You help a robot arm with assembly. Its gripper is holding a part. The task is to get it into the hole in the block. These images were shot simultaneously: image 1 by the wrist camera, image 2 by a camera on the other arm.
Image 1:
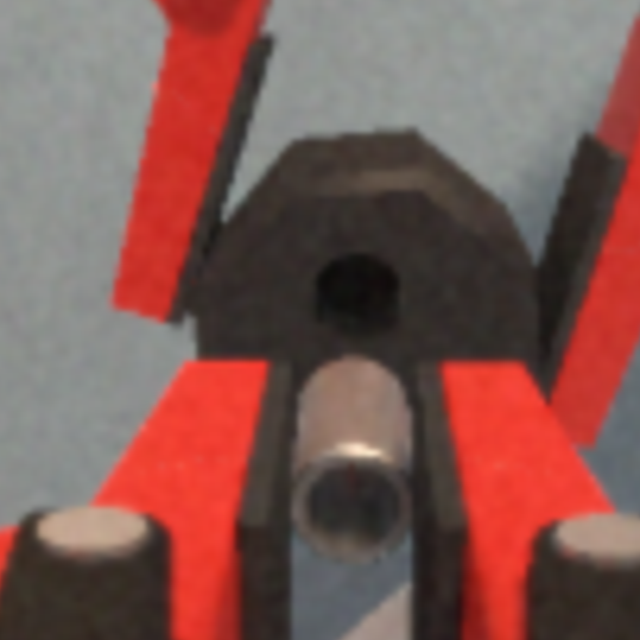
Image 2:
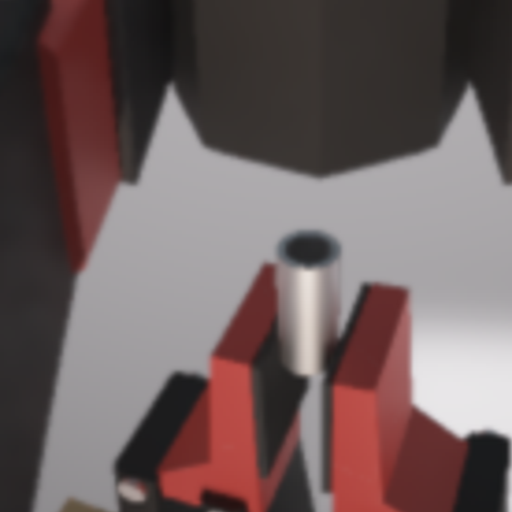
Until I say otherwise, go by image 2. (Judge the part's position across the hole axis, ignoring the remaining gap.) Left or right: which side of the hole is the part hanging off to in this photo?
right
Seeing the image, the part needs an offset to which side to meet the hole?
The left
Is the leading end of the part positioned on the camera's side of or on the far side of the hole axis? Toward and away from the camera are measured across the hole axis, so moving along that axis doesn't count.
far side
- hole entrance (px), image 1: (357, 299)
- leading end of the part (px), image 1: (353, 409)
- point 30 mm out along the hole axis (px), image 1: (356, 400)
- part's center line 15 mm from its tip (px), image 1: (352, 478)
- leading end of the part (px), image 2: (308, 249)
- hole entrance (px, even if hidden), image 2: (300, 121)
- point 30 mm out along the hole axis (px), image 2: (302, 312)
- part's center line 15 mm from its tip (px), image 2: (309, 329)
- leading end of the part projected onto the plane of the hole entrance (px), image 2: (307, 106)
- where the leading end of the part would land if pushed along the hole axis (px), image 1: (354, 335)
